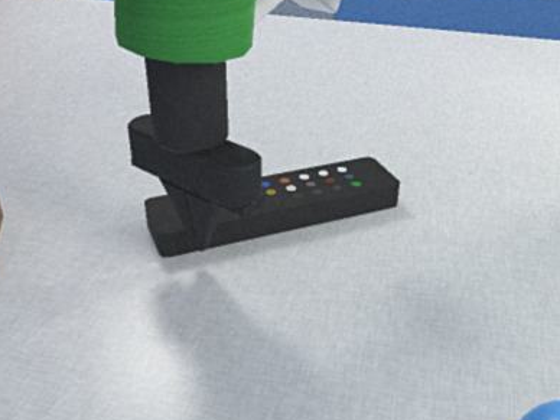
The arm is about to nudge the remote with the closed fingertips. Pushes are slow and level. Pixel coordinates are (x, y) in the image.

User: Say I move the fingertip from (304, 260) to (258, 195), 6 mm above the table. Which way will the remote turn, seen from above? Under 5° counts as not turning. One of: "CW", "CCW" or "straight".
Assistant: CW
